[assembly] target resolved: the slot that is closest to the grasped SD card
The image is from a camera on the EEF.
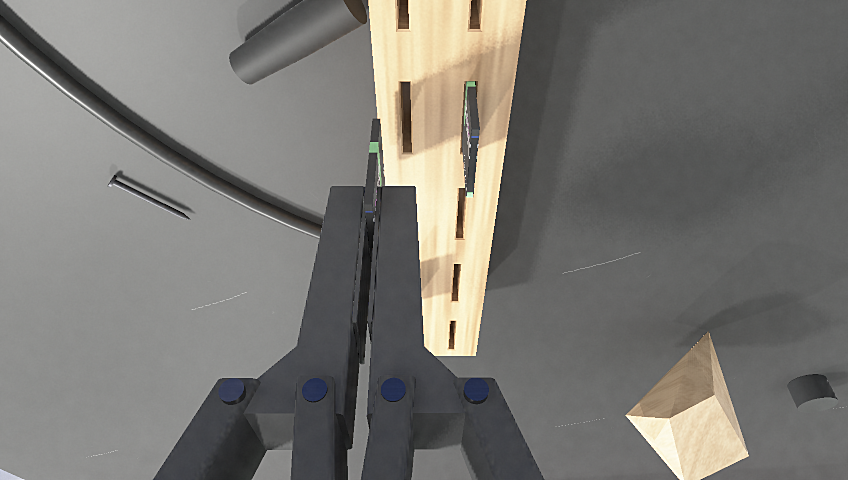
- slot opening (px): (406, 120)
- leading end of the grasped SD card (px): (379, 152)
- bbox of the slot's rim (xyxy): [400, 82, 411, 153]
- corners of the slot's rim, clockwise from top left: (400, 82), (410, 82), (411, 153), (402, 153)
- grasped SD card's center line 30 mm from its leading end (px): (372, 232)
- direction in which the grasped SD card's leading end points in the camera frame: [0.00, -0.76, 0.65]
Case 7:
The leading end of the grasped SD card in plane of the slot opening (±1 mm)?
no
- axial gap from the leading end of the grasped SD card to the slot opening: 0.70 cm
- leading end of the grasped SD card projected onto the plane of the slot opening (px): (380, 136)
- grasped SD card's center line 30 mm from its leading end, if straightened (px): (373, 232)
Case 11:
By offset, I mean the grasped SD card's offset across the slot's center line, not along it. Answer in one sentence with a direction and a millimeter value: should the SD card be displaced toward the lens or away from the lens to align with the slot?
It should be displaced 6.6 mm toward the lens.
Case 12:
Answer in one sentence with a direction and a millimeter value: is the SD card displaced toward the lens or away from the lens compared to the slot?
It is displaced 6.6 mm away from the lens.
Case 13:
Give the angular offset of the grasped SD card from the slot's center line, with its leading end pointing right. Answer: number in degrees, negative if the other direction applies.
0
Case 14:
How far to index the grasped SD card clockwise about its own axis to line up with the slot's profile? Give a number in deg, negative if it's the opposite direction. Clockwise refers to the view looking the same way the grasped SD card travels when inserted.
0
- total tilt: 0°
